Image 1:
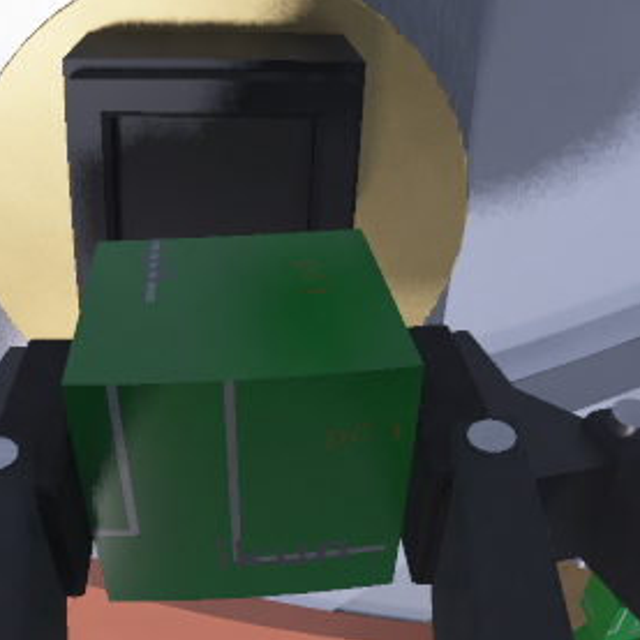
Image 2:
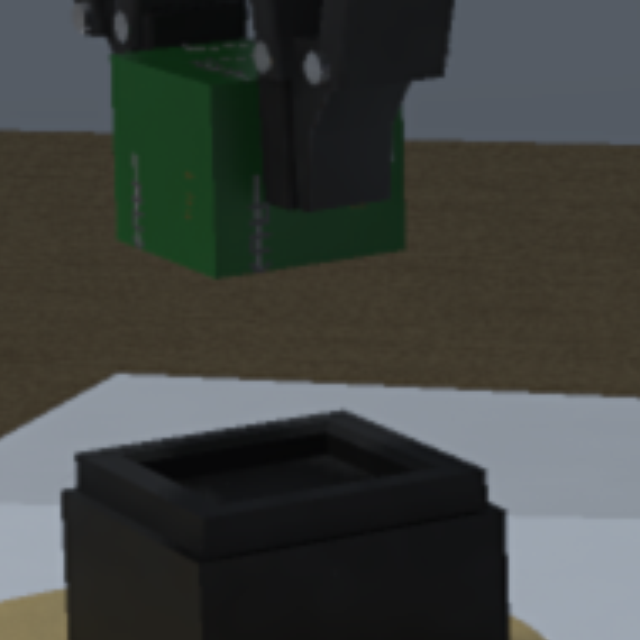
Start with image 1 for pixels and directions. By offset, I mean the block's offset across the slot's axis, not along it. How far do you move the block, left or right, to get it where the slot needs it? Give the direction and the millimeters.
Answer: 3.3 mm left
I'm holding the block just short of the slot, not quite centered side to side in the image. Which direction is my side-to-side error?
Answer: Rightward.
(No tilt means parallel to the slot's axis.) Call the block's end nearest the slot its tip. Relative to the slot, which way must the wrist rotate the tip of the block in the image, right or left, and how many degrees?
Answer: Right, 2 degrees
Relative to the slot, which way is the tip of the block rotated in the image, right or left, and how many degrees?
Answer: Left, 2 degrees
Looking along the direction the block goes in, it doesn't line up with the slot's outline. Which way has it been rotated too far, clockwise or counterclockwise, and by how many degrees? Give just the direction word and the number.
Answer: counterclockwise 3
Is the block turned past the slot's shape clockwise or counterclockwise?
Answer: counterclockwise
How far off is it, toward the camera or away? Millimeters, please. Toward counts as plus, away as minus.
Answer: -2.9 mm
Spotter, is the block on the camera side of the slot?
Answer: No
